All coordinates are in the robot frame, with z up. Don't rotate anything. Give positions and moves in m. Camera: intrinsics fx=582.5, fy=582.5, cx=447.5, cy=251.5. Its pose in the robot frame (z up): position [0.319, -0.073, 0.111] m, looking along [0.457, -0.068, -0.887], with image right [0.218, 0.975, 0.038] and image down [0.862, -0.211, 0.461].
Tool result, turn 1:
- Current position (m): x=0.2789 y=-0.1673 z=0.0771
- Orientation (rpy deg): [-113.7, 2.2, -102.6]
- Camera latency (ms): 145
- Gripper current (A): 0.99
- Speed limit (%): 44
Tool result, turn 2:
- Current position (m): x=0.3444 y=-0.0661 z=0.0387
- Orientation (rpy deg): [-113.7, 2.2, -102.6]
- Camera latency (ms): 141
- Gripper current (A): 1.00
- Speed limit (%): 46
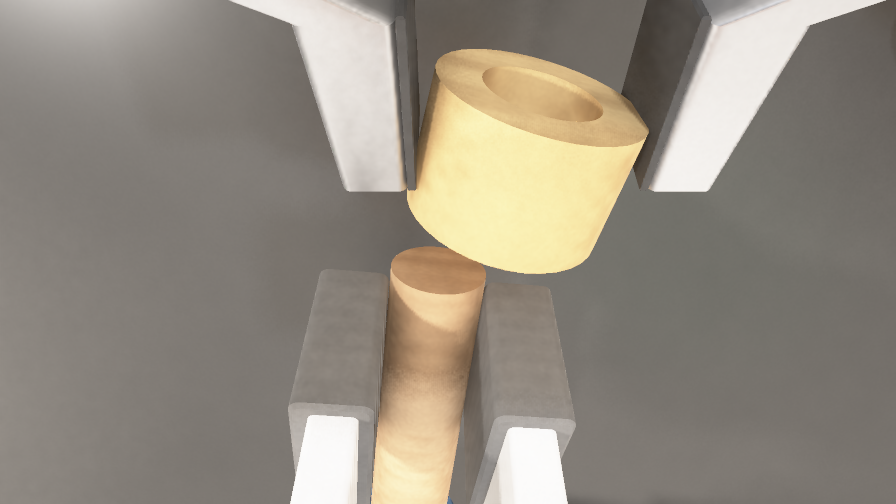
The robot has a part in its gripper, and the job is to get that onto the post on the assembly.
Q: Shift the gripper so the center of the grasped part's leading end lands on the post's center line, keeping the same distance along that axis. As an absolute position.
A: x=0.3420 y=-0.0730 z=0.0385

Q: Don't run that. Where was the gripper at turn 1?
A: x=0.2789 y=-0.1673 z=0.0771

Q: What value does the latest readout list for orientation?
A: [-113.7, 2.2, -102.6]
